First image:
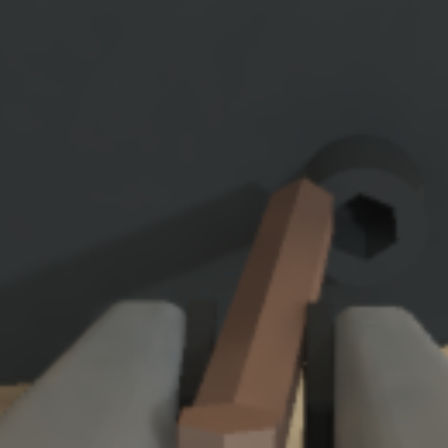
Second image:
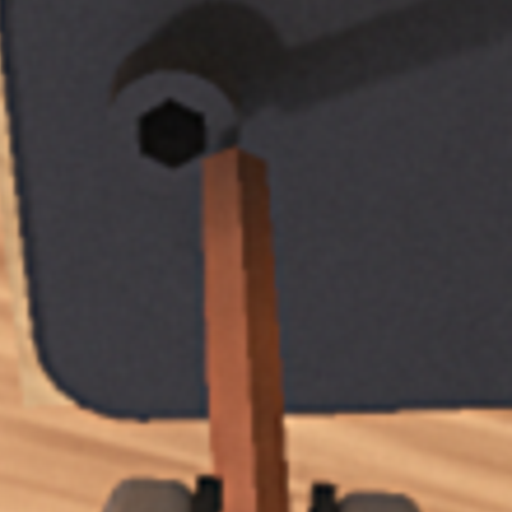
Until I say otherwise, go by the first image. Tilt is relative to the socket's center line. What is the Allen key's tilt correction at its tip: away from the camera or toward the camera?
The tip needs 13.5° toward the camera.
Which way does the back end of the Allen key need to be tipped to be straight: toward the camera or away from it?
The back end needs to be tipped away from the camera.
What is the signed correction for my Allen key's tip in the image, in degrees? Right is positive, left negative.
-2.8°
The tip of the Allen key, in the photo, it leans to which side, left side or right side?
right
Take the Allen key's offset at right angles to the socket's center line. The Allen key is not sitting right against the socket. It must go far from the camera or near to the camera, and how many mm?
Far from the camera, by 2.3 mm.
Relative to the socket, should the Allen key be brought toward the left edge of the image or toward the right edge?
It should be brought toward the right edge.
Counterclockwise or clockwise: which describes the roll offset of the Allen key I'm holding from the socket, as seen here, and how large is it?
Clockwise, 6.8°.
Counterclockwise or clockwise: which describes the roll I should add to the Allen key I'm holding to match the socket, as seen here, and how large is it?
Counterclockwise, 6.8°.
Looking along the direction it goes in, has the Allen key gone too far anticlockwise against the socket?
No
